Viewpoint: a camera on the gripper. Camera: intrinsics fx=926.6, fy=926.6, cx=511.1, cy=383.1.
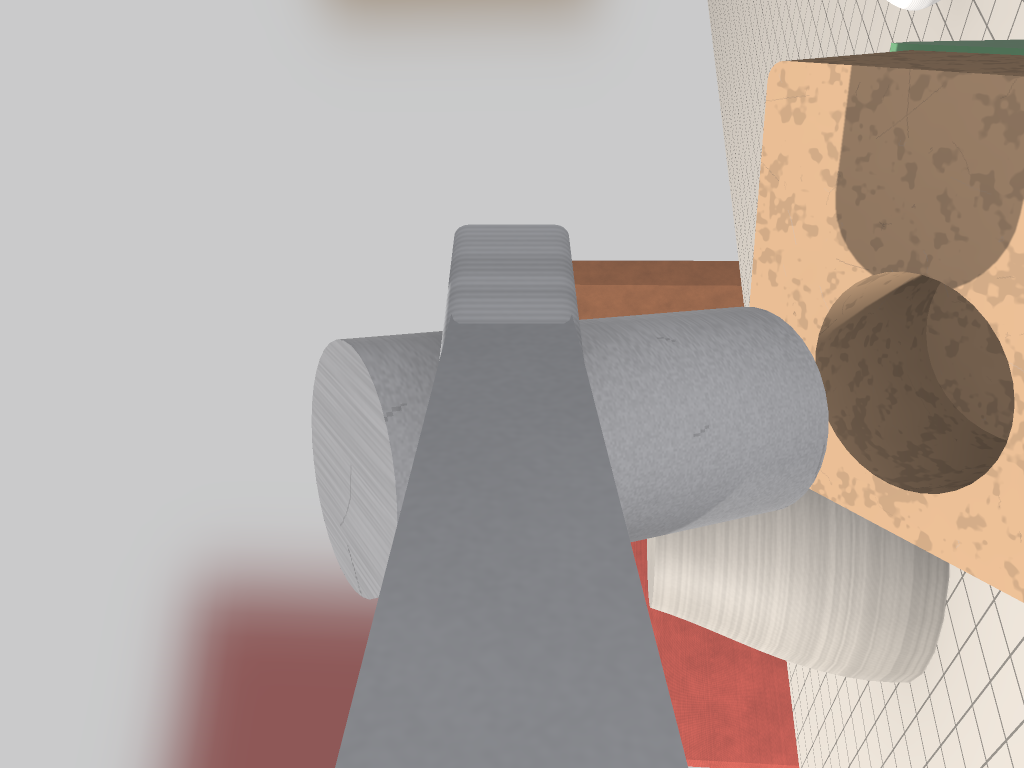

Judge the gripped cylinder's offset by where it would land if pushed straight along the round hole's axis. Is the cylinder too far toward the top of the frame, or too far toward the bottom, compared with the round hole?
Too far toward the top
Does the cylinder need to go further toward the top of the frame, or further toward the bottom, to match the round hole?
Further toward the bottom
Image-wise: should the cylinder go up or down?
Down
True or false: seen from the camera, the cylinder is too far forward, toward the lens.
False
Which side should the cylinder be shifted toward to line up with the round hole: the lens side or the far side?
the lens side
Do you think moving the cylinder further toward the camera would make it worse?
No
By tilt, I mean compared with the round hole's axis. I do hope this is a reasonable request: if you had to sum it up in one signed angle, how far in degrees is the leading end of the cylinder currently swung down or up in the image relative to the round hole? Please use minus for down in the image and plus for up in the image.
-7°
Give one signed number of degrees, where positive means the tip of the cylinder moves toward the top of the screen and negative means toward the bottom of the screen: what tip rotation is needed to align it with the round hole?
7
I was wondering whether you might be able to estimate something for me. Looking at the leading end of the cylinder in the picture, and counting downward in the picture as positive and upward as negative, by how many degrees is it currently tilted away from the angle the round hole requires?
+7°
